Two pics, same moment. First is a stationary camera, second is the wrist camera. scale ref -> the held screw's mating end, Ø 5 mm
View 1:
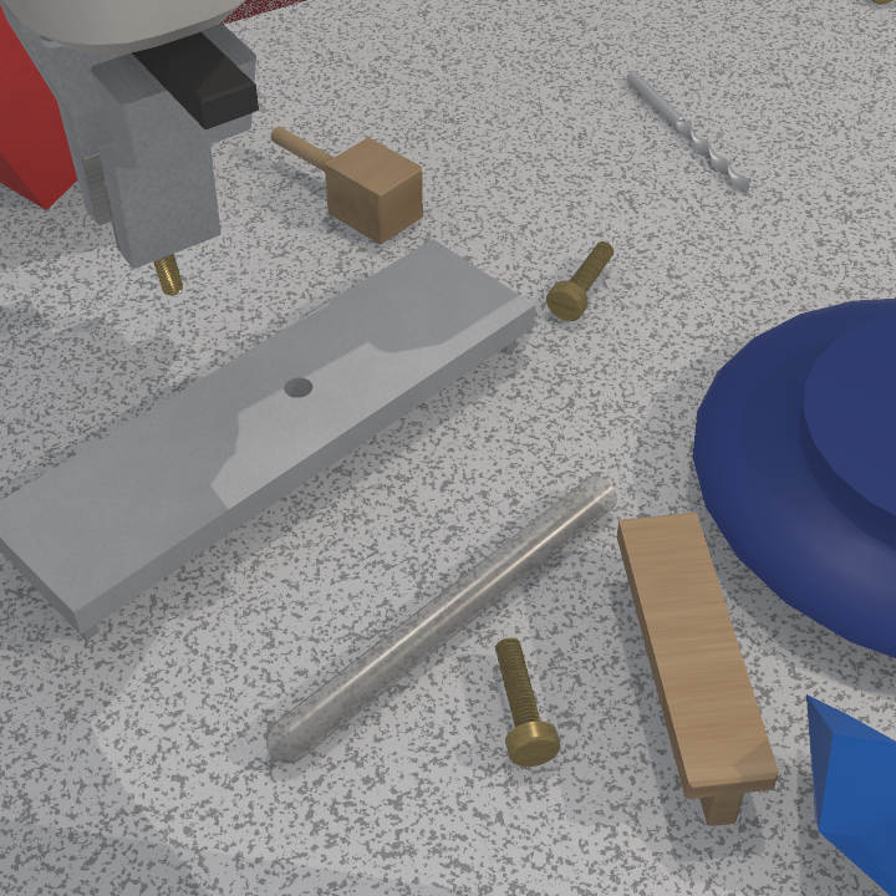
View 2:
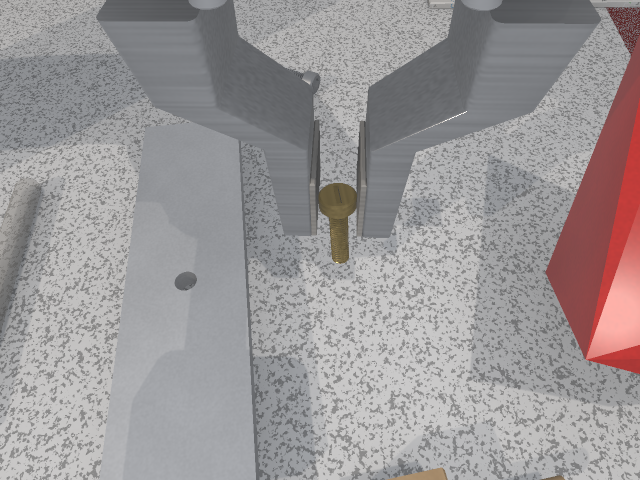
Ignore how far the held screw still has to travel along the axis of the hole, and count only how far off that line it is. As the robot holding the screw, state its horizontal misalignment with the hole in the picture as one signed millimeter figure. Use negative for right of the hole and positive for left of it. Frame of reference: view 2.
-43.5 mm

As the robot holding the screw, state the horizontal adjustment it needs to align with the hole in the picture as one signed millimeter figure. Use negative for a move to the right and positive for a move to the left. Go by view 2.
+43.5 mm

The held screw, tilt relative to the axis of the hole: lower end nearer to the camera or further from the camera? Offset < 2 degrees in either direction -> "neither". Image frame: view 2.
nearer
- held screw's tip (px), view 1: [172, 288]
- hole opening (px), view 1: [298, 387]
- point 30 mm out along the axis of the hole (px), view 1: [286, 279]
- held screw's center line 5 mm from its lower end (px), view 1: [168, 272]
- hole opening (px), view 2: [185, 280]
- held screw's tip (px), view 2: [340, 257]
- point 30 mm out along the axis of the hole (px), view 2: [152, 212]
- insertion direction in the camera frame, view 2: [0.02, 0.59, 0.81]
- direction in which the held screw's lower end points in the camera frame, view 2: [0.07, 0.67, 0.74]
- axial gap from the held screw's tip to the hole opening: 1.4 mm
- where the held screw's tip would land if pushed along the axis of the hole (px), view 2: [340, 260]
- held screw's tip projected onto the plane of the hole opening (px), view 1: [173, 293]

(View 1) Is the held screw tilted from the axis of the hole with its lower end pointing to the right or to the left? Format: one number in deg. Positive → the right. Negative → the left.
+4
